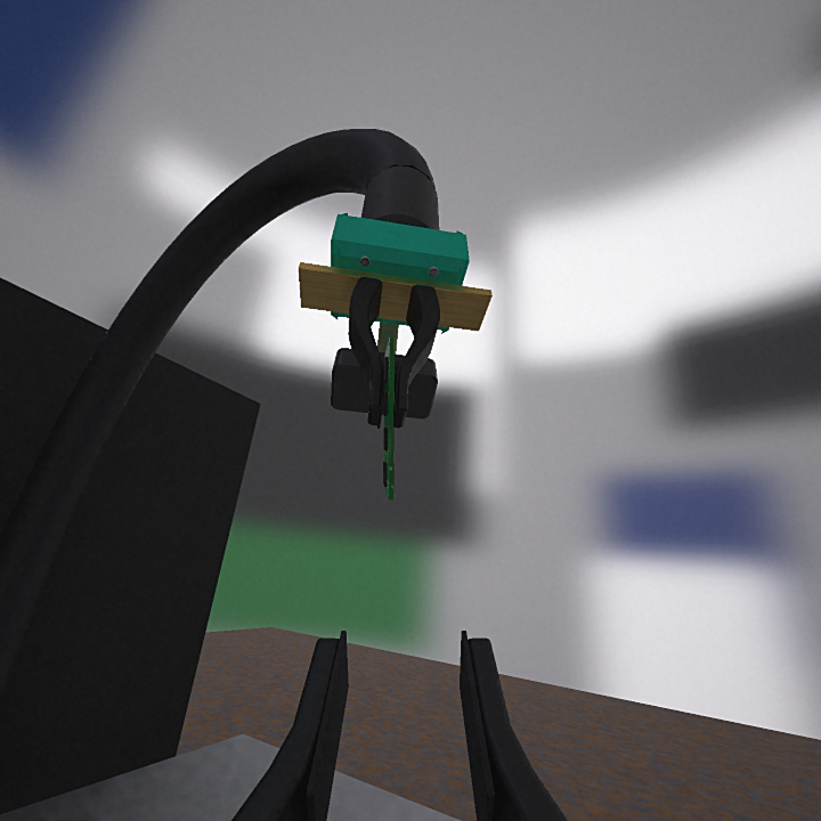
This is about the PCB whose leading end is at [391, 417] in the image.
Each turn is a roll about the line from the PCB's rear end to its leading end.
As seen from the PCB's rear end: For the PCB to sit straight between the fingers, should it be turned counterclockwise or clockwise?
counterclockwise
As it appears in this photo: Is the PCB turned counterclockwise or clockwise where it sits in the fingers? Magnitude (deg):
counterclockwise, 6°
